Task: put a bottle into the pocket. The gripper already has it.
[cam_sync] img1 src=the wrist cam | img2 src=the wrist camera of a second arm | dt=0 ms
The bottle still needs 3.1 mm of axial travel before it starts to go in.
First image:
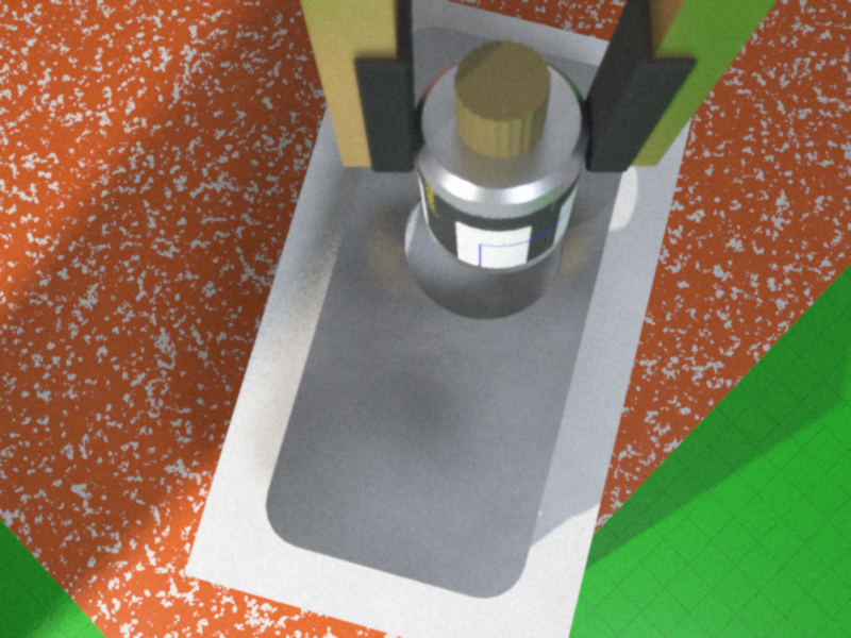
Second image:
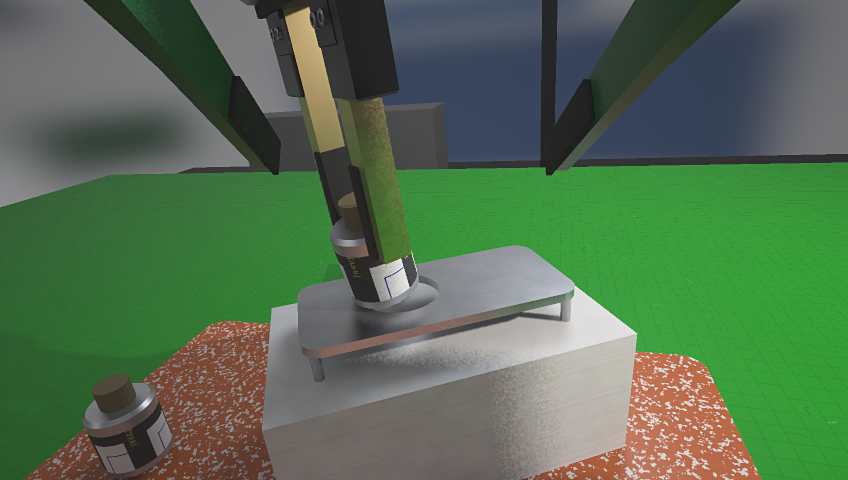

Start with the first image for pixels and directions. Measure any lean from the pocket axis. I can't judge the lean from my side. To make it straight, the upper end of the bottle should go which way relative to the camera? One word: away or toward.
toward
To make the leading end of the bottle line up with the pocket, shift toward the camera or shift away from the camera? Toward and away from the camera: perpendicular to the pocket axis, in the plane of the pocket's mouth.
Toward
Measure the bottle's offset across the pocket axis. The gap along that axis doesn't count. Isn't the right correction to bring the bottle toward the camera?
Yes
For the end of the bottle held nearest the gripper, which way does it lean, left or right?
left
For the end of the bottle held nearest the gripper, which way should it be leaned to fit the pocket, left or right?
right
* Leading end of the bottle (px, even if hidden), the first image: (496, 210)
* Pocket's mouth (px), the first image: (484, 241)
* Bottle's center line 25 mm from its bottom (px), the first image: (498, 156)
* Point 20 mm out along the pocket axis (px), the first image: (491, 219)
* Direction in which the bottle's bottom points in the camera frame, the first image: [0.07, 0.32, 0.95]
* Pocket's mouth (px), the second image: (401, 292)
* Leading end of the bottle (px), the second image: (386, 288)
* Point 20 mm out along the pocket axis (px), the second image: (396, 256)
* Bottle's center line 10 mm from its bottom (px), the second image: (380, 272)
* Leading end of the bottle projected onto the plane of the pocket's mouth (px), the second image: (386, 294)
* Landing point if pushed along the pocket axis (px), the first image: (495, 214)
